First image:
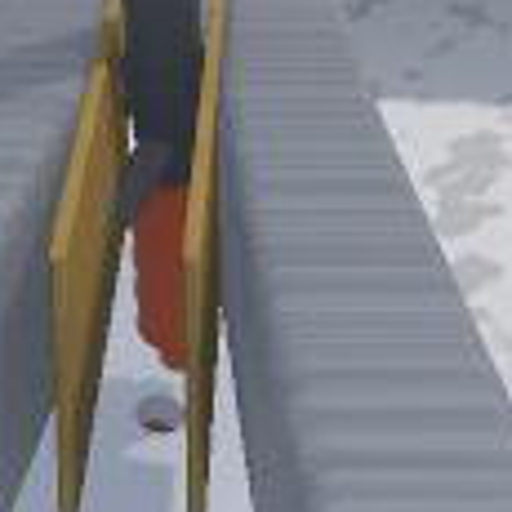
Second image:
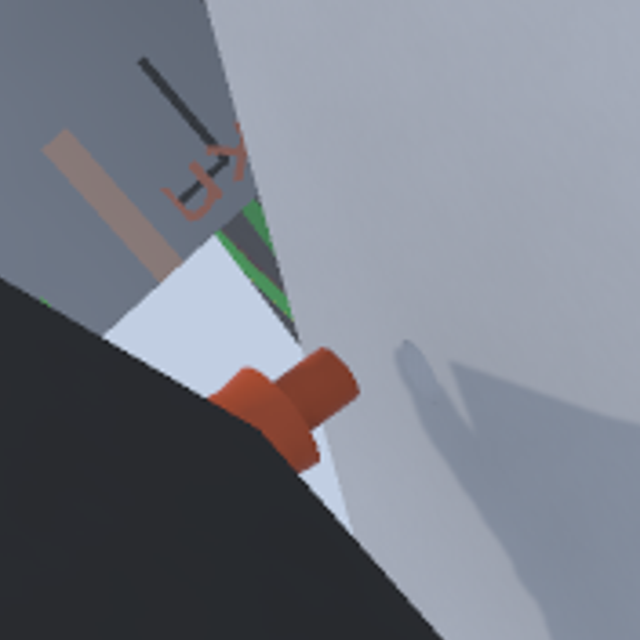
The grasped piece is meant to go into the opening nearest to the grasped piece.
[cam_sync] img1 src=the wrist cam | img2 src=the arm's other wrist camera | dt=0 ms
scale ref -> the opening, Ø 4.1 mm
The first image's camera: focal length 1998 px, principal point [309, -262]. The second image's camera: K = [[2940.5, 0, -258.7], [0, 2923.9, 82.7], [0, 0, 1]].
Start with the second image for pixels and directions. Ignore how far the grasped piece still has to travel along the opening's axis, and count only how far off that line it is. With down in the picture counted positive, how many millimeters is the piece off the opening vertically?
-2 mm

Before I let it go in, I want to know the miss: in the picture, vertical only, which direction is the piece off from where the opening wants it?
Up

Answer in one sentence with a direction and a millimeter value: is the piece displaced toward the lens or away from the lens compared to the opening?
It is displaced 3 mm away from the lens.

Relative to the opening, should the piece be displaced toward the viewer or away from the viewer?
Toward the viewer

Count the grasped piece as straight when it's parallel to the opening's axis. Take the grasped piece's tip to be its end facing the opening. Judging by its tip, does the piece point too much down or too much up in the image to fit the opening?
up

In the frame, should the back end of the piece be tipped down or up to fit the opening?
up

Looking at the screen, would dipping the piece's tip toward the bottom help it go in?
Yes
